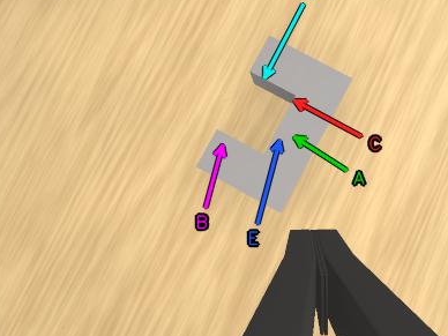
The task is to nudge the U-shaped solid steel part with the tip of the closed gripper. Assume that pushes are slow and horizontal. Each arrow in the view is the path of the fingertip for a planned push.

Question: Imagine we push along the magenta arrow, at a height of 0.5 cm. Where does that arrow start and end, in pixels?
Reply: From (205, 206) to (222, 146)

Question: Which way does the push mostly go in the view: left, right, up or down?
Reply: up

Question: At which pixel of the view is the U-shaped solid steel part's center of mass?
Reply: (281, 128)

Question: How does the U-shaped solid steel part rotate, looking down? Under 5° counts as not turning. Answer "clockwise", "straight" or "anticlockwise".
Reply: clockwise
